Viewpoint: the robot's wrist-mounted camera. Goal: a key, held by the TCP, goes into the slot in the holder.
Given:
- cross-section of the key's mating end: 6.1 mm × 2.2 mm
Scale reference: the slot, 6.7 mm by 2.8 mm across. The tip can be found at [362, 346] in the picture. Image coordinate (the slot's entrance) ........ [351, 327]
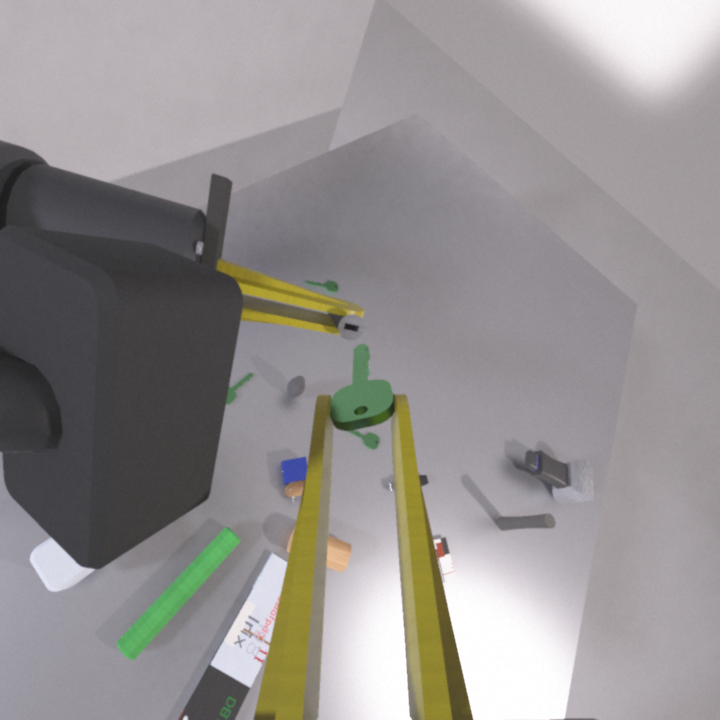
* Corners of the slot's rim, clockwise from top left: [345, 322], [359, 326], [357, 331], [343, 329]
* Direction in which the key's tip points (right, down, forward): [-0.01, -0.46, 0.89]
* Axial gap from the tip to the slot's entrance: 20 mm
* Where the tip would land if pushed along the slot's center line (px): [350, 330]
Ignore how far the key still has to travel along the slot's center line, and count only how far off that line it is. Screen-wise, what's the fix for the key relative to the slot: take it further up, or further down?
Take it further up on the screen.
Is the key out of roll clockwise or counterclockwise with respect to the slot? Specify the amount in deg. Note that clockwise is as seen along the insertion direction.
32 degrees counterclockwise
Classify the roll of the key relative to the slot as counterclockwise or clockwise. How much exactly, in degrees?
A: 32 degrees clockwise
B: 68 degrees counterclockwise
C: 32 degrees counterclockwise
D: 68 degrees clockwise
C
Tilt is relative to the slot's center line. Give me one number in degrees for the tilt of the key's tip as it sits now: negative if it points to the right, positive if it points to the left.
-14°
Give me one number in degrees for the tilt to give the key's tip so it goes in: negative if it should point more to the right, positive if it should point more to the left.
+14°
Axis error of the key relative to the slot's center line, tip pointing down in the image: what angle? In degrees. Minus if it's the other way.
-4
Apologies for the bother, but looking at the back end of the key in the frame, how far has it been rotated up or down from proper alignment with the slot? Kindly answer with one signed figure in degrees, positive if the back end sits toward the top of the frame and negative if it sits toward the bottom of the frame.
-4°
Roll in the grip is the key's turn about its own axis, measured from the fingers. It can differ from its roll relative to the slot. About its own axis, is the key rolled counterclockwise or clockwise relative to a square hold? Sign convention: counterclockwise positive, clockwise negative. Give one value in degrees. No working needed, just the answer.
+15
